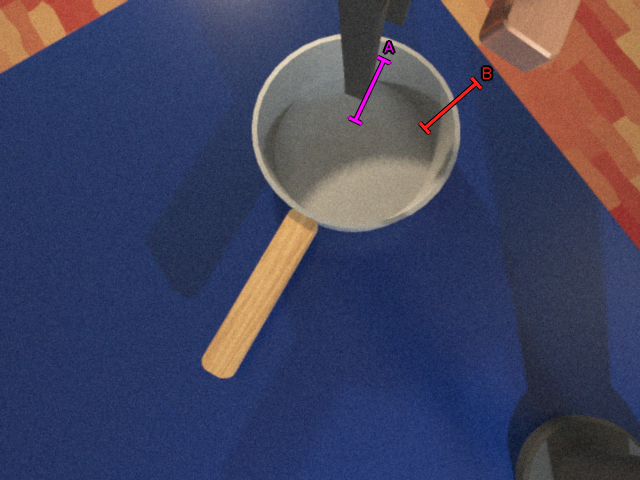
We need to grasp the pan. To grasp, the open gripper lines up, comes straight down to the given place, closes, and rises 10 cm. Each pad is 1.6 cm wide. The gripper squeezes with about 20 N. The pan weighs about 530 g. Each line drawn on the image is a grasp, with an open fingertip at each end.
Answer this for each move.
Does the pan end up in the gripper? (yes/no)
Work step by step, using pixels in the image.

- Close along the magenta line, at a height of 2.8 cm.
Open fingertips: (355, 120) and (383, 60)
Way in: a finger hits the pan at (399, 43).
Answer: no
